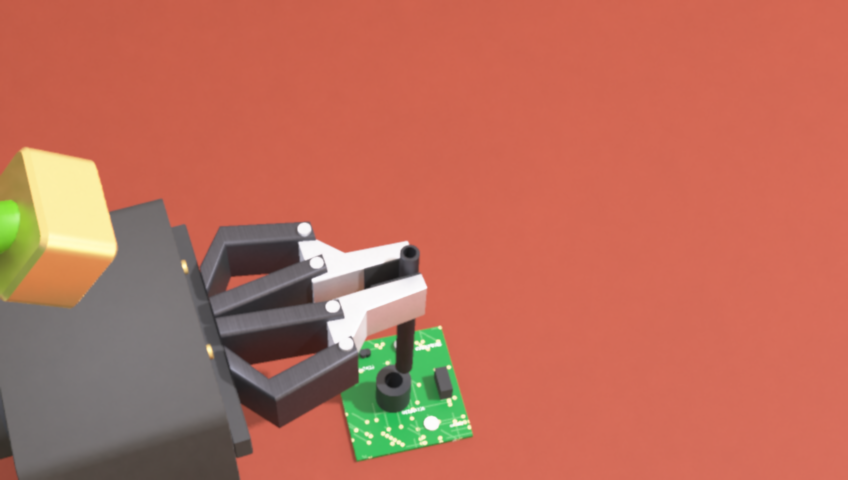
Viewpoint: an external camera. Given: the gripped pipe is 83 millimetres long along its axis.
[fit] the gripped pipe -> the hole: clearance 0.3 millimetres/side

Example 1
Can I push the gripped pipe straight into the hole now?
No. Shift the gripped pipe 3.8 mm left and 1.7 mm to the near side. Then guide it straight in.
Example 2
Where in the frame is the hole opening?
(393, 380)
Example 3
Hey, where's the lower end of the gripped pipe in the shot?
(403, 366)
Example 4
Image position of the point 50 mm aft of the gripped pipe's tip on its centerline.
(407, 301)
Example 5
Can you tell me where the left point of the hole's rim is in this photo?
(384, 379)
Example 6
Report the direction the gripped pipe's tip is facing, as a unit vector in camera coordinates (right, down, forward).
[-0.04, 0.55, 0.83]
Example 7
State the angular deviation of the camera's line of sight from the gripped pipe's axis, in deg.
28°
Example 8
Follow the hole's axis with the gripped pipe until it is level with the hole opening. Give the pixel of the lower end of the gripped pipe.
(403, 376)
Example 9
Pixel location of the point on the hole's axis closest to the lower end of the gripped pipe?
(394, 369)
